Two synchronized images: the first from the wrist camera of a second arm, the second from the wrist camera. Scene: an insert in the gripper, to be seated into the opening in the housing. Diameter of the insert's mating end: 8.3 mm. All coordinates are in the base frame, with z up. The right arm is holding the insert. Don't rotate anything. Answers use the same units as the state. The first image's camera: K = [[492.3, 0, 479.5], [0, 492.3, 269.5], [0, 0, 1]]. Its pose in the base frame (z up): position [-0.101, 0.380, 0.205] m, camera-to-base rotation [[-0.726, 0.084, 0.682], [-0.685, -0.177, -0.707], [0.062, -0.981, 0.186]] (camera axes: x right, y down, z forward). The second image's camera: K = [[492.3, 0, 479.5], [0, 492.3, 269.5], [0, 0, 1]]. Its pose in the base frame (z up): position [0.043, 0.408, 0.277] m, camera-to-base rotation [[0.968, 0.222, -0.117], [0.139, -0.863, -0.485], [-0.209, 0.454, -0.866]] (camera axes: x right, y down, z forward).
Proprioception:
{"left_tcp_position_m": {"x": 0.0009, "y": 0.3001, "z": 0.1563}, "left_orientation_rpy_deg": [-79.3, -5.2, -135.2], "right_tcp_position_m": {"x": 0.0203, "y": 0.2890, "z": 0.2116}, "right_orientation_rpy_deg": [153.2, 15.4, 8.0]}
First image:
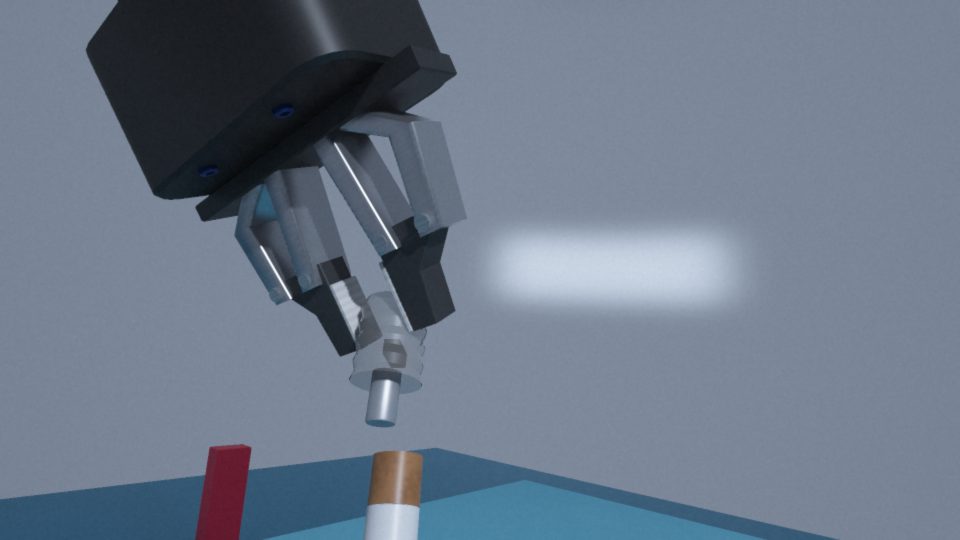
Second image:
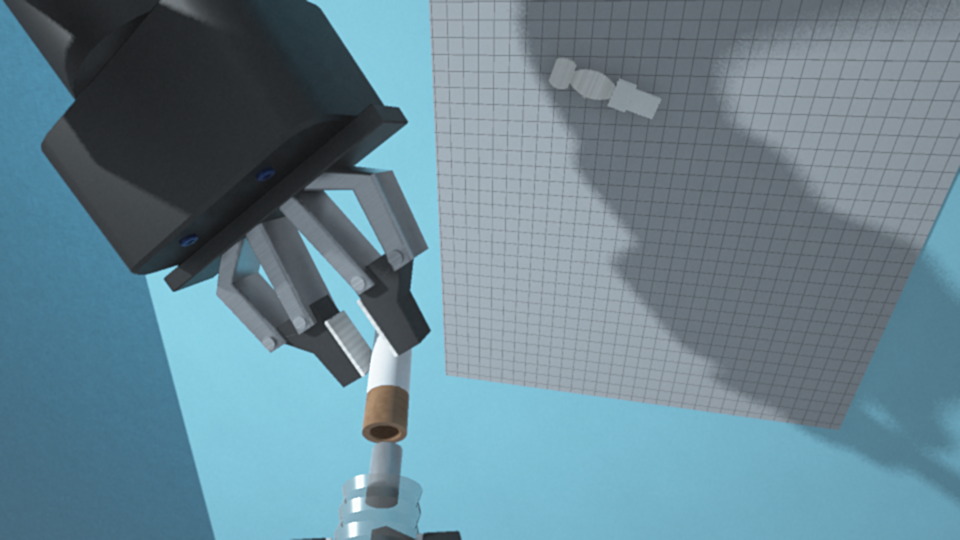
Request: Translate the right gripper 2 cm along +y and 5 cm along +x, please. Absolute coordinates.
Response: {"x": 0.0703, "y": 0.3090, "z": 0.2116}
